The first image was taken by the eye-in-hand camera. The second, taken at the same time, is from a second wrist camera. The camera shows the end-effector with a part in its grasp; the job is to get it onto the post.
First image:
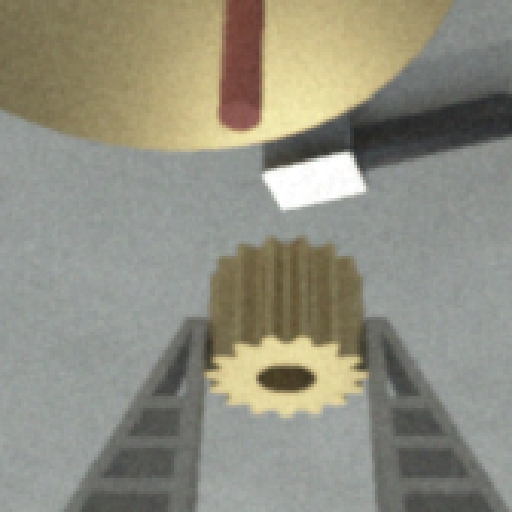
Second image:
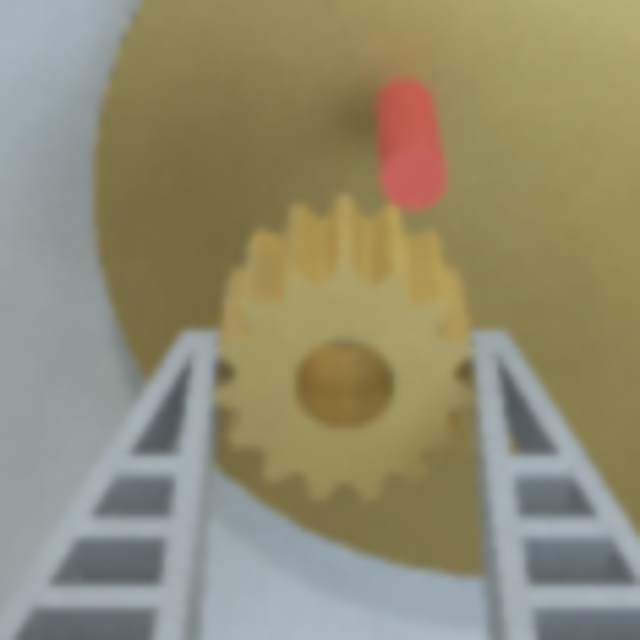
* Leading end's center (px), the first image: x=286, y=279
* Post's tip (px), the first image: x=240, y=117
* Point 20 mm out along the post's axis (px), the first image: x=237, y=203
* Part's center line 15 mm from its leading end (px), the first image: x=286, y=362
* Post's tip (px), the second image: x=413, y=179
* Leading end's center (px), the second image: x=344, y=307
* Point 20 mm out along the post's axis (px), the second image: x=420, y=237
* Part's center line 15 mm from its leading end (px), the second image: x=344, y=371
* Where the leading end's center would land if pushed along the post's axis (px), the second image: x=344, y=189
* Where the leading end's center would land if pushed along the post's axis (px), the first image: x=286, y=112
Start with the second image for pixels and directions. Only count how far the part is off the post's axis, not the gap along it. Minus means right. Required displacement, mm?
-8.5 mm
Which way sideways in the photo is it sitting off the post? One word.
left
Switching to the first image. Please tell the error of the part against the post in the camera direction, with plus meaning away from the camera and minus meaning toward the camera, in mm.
-1.6 mm
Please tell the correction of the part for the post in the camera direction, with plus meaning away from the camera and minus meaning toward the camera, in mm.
+1.6 mm
